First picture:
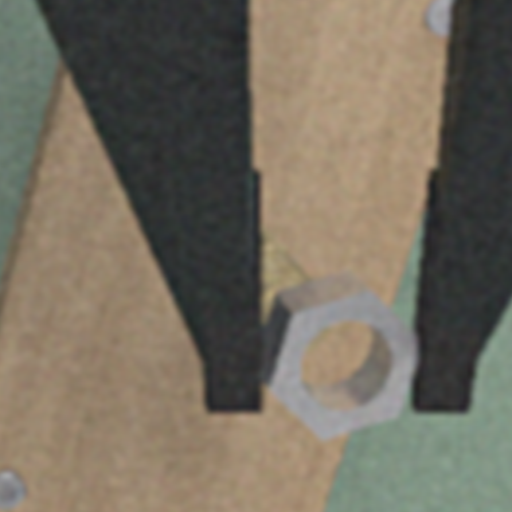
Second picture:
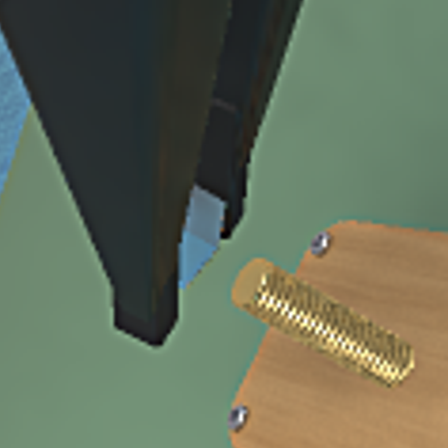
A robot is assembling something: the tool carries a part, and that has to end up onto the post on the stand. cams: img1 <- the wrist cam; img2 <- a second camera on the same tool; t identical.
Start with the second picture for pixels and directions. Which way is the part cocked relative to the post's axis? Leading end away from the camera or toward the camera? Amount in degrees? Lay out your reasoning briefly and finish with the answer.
If it were straight, the part would be seen about 65° from end-on
It's seen about 64° from end-on
Its back end leans 65 - 64 = 1° toward the camera, so its leading end points away from the camera
Final answer: 1 degree away
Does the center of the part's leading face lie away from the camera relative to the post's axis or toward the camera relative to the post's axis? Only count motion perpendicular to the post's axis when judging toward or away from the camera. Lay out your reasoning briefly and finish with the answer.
The second picture: leading end at (193, 244), post at (248, 281)
The first picture: leading end at (326, 341), post at (295, 320)
Let g be the gap along the axis, d the offset away from the second picture's camera, and s the offset downward in the second picture
s ≈ -0.7 mm
In the second picture it looks 8.8 mm out along the axis: 0.88 g + 0.47 d = 8.8
In the first picture it looks 1.0 mm across the axis (right is positive): -0.88 d + 0.48 s = 1.0
Solving: g = 10.8 mm, d = -1.5 mm
Final answer: toward
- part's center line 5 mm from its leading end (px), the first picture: (341, 359)
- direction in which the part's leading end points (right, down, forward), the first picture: [-0.26, -0.36, 0.90]
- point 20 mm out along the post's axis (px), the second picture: (132, 216)
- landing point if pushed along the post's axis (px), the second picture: (255, 279)
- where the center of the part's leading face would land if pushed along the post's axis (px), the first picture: (296, 304)
